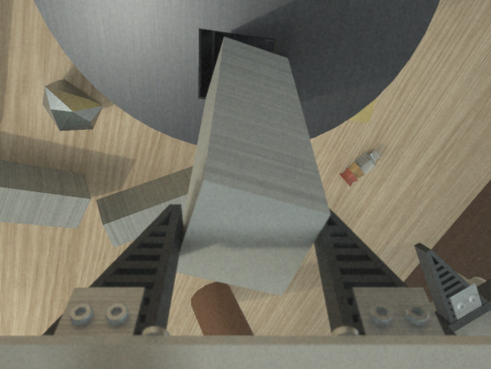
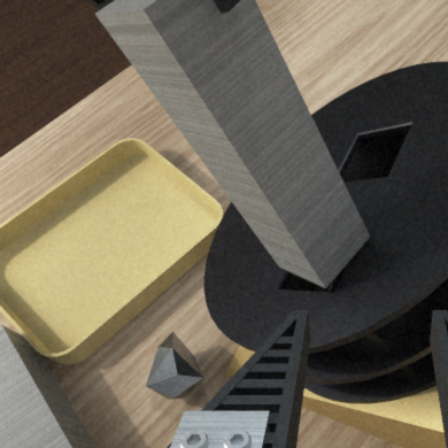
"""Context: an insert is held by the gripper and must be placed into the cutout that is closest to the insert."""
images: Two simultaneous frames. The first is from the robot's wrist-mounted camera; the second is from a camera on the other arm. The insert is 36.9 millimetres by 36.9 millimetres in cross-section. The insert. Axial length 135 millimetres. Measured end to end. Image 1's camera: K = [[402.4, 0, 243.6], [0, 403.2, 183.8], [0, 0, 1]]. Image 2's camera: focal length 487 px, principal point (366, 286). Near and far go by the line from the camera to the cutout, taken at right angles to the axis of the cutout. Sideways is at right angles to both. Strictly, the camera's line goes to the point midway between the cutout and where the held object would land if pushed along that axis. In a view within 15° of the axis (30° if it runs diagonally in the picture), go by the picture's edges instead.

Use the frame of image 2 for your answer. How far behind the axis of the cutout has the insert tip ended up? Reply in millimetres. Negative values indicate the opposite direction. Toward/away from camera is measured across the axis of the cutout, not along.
-6.7
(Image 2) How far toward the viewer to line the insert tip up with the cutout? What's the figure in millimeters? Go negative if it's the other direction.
-6.7
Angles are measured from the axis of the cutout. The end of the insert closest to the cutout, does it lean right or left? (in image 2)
It leans left.
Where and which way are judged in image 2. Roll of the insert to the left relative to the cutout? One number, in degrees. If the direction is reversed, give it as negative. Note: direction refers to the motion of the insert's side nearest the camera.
+13.3
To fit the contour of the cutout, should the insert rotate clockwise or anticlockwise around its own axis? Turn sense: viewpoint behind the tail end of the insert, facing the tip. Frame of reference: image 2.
Anticlockwise
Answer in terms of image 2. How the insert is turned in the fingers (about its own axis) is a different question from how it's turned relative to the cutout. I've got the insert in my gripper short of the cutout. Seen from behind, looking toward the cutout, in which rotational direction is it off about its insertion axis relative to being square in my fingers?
Clockwise
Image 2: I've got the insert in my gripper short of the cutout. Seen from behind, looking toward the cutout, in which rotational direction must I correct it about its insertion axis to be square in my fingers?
Counter-clockwise
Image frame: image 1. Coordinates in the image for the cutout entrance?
(235, 71)
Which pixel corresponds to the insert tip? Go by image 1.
(245, 78)
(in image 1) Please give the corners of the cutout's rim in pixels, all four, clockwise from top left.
(200, 30), (275, 41), (266, 108), (199, 97)
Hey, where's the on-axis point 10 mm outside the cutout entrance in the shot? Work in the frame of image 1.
(231, 78)
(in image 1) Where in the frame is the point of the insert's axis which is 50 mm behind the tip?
(246, 117)
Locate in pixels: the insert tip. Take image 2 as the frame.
(323, 252)
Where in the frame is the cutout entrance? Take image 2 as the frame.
(320, 257)
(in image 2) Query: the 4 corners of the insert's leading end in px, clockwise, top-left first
(322, 220), (370, 236), (325, 288), (279, 267)
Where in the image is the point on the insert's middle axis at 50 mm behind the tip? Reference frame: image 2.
(279, 179)
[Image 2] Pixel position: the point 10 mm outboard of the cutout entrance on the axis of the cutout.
(309, 246)
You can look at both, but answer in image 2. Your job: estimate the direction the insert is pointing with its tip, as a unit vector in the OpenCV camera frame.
[0.34, 0.61, 0.71]
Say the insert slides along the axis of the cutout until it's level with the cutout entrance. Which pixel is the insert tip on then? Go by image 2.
(330, 258)
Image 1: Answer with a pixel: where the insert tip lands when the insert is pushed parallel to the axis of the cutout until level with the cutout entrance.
(247, 74)
